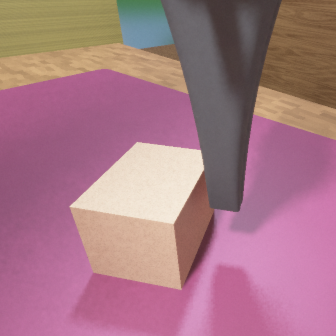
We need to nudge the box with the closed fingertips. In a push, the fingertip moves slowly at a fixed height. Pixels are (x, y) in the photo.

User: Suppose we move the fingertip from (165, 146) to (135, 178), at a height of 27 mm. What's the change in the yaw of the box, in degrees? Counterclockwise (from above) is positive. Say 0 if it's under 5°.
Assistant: 18
